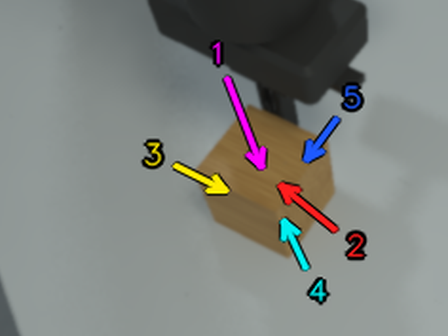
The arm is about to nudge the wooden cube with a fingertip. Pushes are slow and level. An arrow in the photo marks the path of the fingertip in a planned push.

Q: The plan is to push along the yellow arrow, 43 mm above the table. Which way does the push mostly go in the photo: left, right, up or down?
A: right

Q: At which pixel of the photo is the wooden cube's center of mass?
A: (269, 182)

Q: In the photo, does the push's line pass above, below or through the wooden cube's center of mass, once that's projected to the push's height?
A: Below it

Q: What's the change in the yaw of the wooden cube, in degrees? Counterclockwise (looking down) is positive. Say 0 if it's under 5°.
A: 26
